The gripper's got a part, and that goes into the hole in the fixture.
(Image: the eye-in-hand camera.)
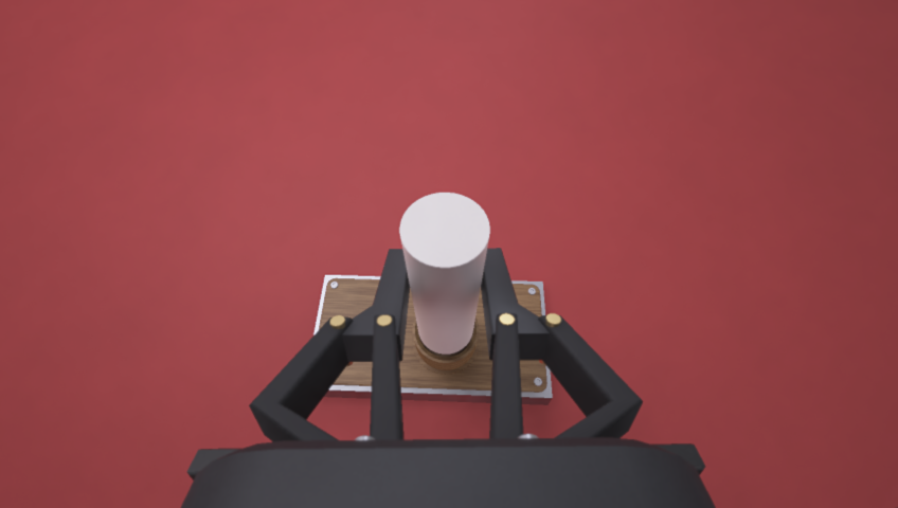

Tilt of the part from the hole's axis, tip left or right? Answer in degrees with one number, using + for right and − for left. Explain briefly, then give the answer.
Tip at (445, 326)
50 mm back along its center line: (445, 286)
If it were straight, that would be at (445, 292)
The difference has a component of 0.2 px right
At about 2.37 px/mm, that's 0.2 / 2.37 = 0.1 mm
Its rear end leans asin(0.1 / 50) = 0° that way
Answer: 0

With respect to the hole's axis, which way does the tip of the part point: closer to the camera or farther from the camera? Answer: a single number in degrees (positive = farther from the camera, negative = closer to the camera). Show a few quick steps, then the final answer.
Tip at (445, 326)
50 mm back along its center line: (445, 286)
If it were straight, that would be at (445, 292)
The difference has a component of 6.5 px farther from the camera
At about 2.21 px/mm, that's 6.5 / 2.21 = 2.9 mm
Its rear end leans asin(2.9 / 50) = 3° that way, so its tip points closer to the camera
Answer: -3
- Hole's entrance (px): (445, 329)
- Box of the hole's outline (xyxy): [418, 303, 472, 356]
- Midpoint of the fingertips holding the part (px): (445, 261)
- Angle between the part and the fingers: 66°
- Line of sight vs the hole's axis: 16°
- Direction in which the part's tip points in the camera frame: [0.00, 0.50, 0.86]
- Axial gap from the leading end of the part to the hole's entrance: 4.7 mm
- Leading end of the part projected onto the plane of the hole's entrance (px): (445, 329)
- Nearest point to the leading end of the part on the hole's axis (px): (445, 326)
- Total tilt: 3°
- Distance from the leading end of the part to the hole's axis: 0.1 mm
